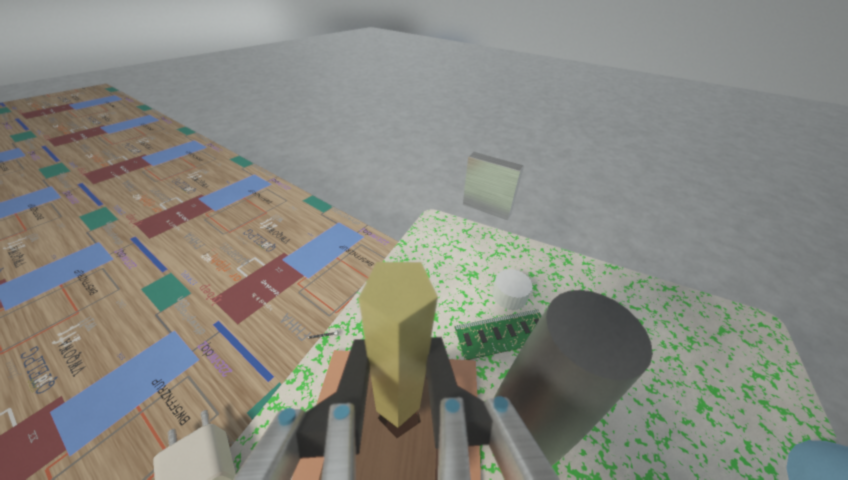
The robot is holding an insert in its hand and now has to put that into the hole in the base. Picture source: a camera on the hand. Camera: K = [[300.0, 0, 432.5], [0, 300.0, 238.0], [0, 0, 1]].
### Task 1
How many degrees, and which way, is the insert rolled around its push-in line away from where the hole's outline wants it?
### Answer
8° counterclockwise.

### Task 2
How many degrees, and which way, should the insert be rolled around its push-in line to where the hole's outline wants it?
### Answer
8° clockwise.

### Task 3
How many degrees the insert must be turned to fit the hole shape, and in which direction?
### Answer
8° clockwise

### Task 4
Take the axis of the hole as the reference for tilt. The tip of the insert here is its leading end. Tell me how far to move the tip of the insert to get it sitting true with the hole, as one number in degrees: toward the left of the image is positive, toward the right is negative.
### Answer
-3°

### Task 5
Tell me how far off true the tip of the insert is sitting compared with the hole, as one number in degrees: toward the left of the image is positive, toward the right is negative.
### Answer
3°

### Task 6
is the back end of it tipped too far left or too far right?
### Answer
right

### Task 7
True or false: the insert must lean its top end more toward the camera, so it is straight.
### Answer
False

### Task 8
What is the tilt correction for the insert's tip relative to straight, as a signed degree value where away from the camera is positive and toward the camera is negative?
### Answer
-3°

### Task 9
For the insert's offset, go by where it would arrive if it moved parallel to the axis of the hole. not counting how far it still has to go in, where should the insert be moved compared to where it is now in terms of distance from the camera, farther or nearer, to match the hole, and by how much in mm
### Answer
farther, 0.8 mm
